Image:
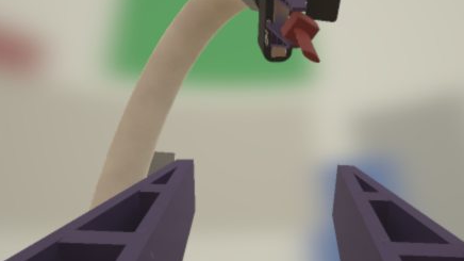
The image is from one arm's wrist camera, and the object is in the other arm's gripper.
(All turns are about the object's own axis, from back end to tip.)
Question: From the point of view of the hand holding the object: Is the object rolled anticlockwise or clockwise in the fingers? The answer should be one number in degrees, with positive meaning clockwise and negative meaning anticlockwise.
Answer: -31.3
